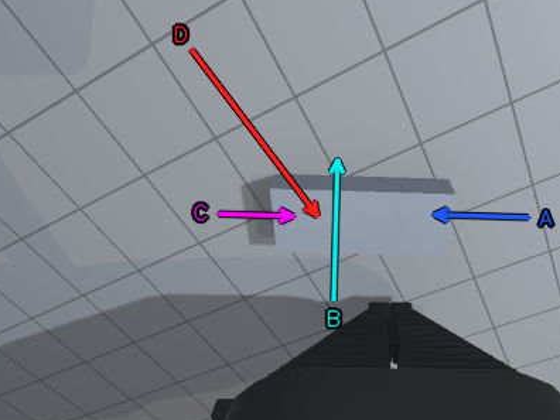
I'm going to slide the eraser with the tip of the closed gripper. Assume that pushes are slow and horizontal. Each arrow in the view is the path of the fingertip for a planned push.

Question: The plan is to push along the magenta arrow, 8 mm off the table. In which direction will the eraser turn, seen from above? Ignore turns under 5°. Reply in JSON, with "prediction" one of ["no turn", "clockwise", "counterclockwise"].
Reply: {"prediction": "no turn"}
